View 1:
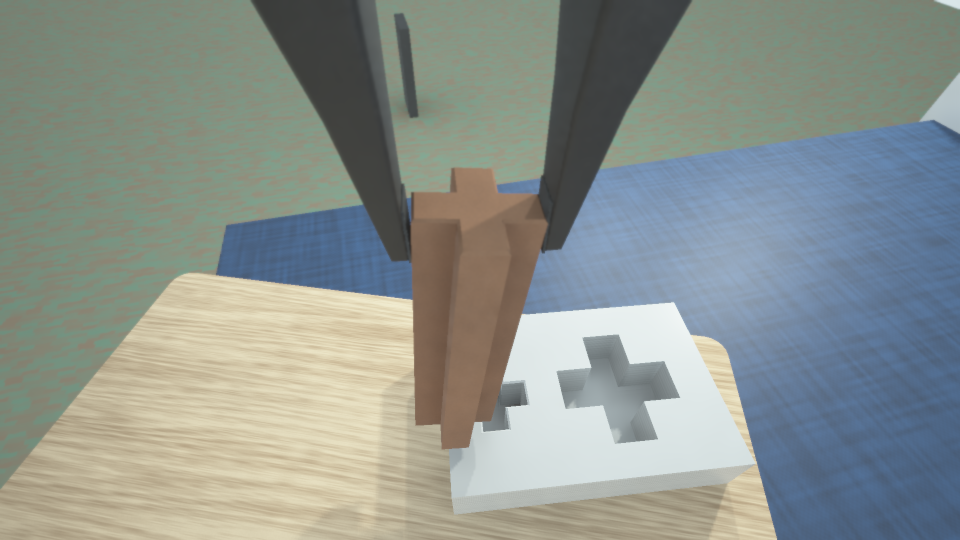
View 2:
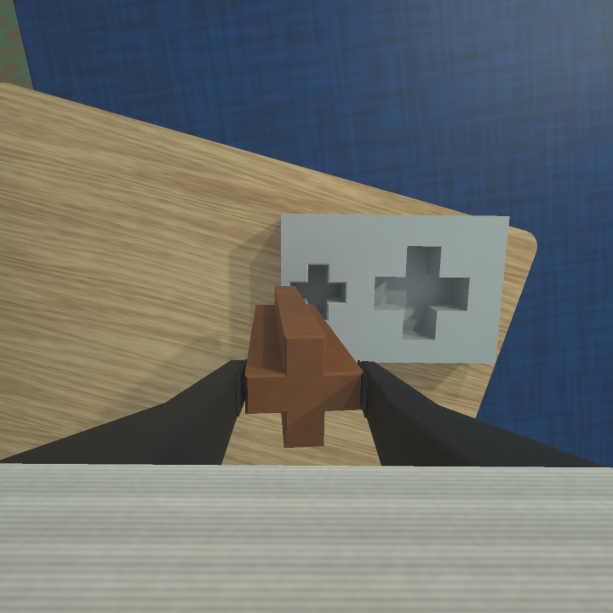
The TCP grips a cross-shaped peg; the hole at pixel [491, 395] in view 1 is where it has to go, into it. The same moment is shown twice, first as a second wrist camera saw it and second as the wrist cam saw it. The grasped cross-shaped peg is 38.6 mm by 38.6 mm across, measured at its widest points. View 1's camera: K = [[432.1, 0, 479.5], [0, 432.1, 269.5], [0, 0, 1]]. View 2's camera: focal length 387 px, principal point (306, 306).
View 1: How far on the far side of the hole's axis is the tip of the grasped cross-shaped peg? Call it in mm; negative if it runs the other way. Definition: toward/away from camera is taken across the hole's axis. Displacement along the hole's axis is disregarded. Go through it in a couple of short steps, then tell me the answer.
Tip at (452, 411), hole at (491, 395)
Gap along the axis ≈ 13.5 mm
Pushed straight in, it lands at (453, 422)
Its miss has a component of 25.4 px nearer to the camera
Scale that way ≈ 1.72 px/mm
Offset = 25.4 / 1.72 = 14.8 mm
=> -14.8

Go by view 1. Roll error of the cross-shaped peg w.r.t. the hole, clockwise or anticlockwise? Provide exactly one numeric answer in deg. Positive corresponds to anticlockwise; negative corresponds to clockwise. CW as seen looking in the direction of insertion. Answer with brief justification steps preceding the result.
Across its tip, its midline runs from (417, 413) to (487, 409)
Matched to the hole, that would run from (417, 413) to (487, 409)
So it's rolled about 0°
=> 0

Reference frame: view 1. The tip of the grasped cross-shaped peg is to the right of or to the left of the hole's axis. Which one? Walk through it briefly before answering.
Tip at (452, 411), hole at (491, 395)
Gap along the axis ≈ 13.5 mm
Pushed straight in, it lands at (453, 422)
Its miss has a component of 38.3 px to the left
Scale that way ≈ 1.8 px/mm
Offset = 38.3 / 1.8 = 21.3 mm
=> left

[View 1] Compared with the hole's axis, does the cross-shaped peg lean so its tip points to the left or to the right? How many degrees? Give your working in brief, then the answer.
Tip at (452, 411)
50 mm back along its center line: (458, 362)
If it were straight, that would be at (448, 362)
The difference has a component of 10.8 px to the right
At about 2.3 px/mm, that's 10.8 / 2.3 = 4.7 mm
Its tail end leans asin(4.7 / 50) = 5° that way, so its tip points to the left
=> left, 5°
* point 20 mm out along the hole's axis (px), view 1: (492, 379)
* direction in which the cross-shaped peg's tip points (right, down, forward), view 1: [-0.10, 0.67, 0.73]
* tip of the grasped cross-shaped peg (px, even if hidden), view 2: (284, 314)
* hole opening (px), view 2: (317, 292)
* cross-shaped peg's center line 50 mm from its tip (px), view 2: (289, 331)
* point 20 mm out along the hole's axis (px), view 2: (318, 297)
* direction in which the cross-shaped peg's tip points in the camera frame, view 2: [-0.10, -0.17, 0.98]
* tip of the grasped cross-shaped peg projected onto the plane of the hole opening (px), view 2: (285, 310)

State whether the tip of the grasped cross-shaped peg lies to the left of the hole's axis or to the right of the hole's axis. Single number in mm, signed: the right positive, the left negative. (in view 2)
-22.6

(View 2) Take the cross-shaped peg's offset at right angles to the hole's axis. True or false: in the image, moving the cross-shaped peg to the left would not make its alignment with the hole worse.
False
